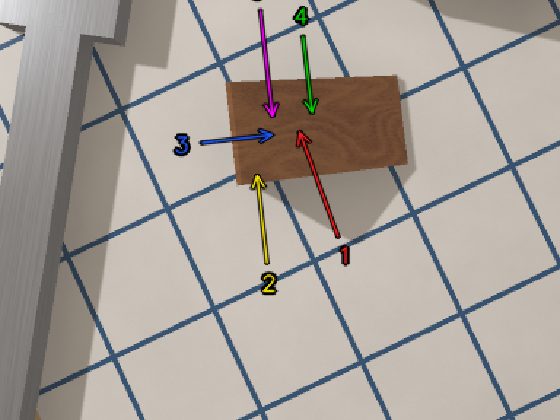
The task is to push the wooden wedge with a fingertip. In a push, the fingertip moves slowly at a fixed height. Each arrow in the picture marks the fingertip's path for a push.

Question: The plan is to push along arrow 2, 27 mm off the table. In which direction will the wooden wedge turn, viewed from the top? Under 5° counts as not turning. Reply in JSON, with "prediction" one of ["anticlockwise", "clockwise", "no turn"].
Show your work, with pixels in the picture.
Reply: The push goes from [267, 263] to [257, 175].
In the picture, it goes mostly up.
The center of mass is at [299, 130].
The push's line passes left of the center of mass.
Pushing up, left of the center of mass, turns it clockwise.
Answer: {"prediction": "clockwise"}
